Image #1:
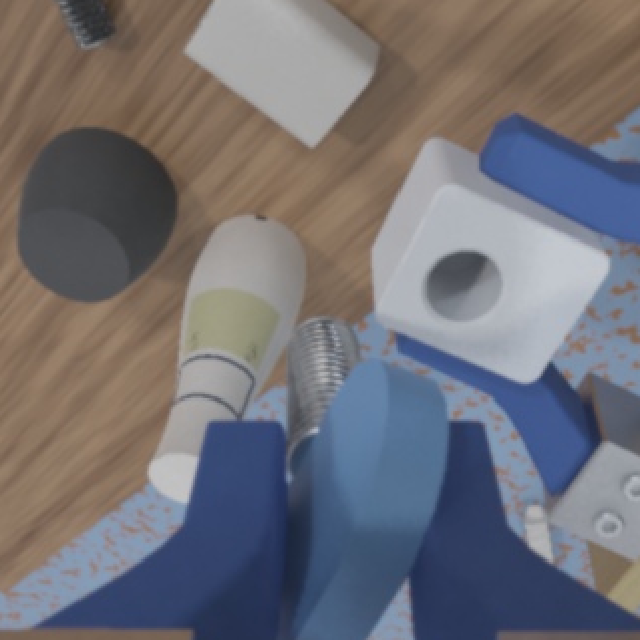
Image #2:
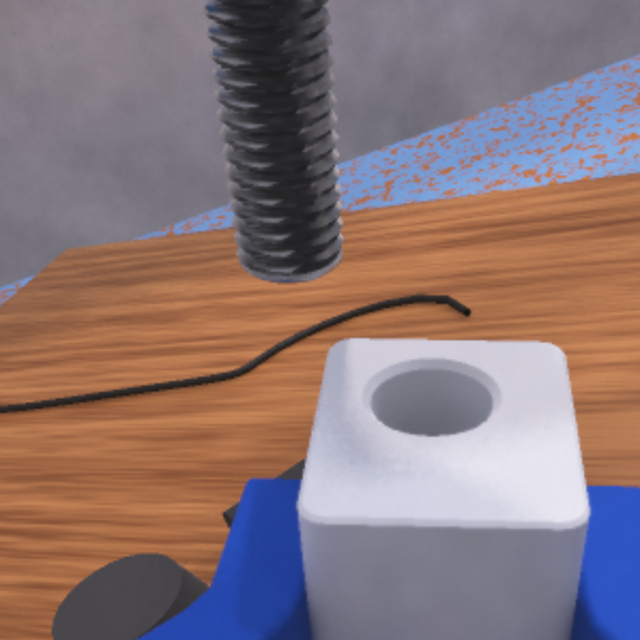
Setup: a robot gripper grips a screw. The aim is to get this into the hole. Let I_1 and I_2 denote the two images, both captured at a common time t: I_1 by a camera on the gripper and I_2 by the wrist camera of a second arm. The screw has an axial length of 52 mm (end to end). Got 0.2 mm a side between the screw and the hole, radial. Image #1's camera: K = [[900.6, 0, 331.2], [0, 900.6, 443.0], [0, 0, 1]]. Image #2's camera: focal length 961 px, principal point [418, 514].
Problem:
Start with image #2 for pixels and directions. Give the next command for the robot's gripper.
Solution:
Swing the screw's back end 3° away from the camera, pivoting on its tip. Shift the screw 11.9 mm right and 16.1 mm toward the camera. Then guide it straight in.
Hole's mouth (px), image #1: [464, 288]
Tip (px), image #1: [323, 347]
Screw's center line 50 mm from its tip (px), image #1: [338, 615]
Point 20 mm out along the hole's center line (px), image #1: [483, 358]
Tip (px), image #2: [291, 258]
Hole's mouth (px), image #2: [431, 395]
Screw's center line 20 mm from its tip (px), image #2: [269, 29]
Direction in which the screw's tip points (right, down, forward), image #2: [0.00, 0.72, 0.69]
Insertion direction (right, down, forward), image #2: [0.00, 0.76, 0.65]
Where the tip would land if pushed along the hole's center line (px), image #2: [295, 307]
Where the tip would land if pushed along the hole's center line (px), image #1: [324, 330]

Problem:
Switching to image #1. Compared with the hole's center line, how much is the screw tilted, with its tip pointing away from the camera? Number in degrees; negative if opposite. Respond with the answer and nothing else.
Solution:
-1

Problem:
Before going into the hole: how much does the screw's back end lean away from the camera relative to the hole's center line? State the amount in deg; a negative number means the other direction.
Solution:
1
